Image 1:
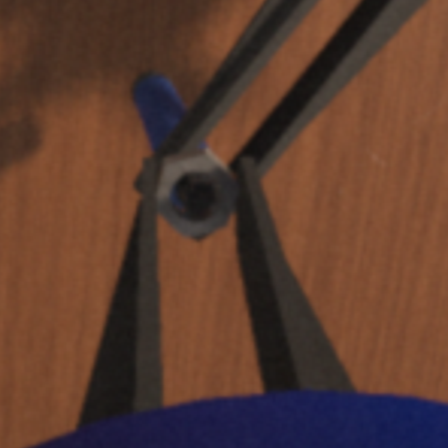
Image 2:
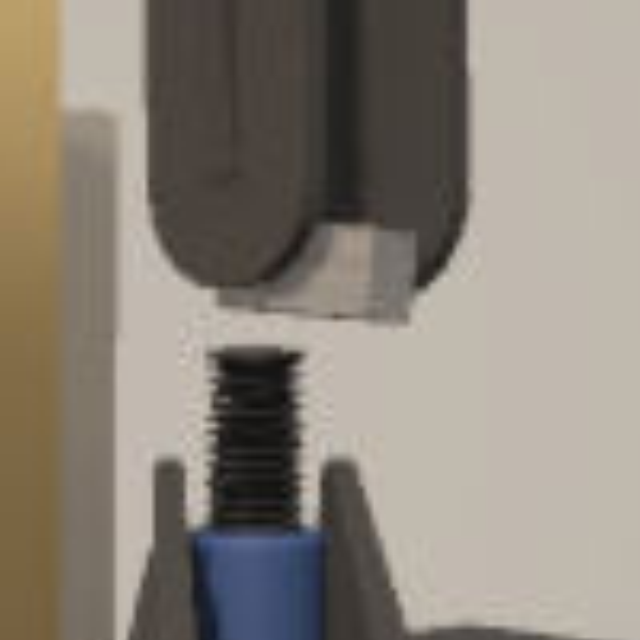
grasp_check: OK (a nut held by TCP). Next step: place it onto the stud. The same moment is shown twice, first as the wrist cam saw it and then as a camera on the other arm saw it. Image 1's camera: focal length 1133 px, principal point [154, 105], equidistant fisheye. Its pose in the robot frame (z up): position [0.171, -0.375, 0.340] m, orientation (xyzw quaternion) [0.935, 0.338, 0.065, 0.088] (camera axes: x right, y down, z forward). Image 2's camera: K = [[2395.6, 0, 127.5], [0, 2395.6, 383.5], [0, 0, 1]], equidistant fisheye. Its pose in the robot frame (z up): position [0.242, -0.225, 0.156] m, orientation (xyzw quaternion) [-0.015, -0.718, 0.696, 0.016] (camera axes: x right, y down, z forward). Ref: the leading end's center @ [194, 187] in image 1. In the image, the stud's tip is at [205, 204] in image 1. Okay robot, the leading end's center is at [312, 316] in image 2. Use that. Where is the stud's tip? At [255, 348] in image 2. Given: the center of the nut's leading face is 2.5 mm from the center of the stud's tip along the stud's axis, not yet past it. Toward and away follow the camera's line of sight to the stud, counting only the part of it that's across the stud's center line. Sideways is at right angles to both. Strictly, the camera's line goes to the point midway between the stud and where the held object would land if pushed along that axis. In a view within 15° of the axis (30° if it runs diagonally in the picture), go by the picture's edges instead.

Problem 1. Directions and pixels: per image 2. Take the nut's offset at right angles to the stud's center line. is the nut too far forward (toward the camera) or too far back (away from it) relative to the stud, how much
too far forward, 0.9 mm
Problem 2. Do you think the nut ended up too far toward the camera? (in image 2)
Yes
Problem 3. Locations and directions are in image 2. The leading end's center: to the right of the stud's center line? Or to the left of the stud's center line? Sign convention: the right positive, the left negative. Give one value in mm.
4.3
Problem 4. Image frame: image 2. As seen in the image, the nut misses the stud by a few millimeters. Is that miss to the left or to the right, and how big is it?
To the right, 4.3 mm
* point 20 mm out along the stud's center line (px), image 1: [222, 238]
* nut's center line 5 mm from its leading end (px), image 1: [195, 194]
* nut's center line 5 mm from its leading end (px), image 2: [318, 249]
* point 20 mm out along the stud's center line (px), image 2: [255, 85]
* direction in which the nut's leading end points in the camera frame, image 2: [-0.08, 1.00, 0.05]
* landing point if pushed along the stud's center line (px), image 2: [312, 349]
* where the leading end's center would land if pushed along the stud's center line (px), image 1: [192, 183]
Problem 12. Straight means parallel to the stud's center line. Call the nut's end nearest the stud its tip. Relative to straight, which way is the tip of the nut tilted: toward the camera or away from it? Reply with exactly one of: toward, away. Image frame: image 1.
away
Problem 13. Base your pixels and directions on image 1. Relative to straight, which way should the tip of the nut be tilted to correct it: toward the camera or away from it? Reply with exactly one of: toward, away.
toward
